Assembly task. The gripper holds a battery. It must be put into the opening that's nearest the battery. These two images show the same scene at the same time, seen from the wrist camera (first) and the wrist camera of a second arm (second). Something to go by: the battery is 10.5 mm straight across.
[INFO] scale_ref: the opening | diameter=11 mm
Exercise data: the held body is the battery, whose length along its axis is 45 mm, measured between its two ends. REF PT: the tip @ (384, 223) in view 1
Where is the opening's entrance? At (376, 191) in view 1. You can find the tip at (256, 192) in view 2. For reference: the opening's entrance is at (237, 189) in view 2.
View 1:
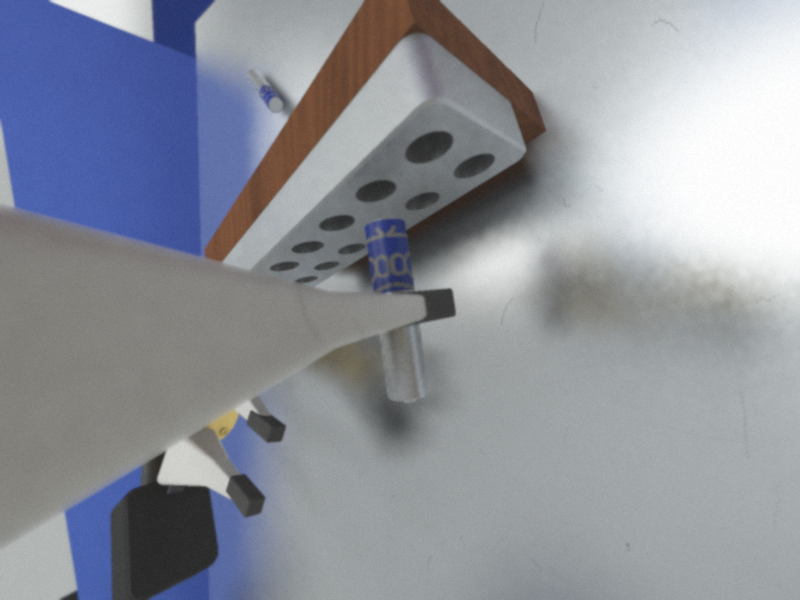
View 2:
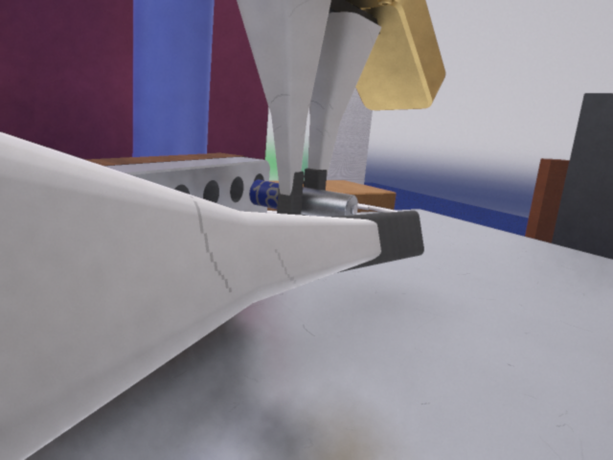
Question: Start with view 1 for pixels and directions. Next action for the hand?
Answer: Tilt the battery's back end 7 degrees to the right and 6 degrees nearer to the camera, pivoting on its tip. Then guide it straight in.
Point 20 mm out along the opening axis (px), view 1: (395, 264)
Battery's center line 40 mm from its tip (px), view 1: (406, 379)
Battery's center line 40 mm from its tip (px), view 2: (342, 207)
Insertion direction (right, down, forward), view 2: [-0.92, -0.17, 0.35]
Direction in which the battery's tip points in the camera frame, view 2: [-0.85, -0.19, 0.49]
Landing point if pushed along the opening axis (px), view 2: (237, 189)
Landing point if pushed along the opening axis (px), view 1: (376, 191)
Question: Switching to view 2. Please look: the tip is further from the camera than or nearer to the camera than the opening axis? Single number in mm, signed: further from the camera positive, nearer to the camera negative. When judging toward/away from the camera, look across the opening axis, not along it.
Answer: 0
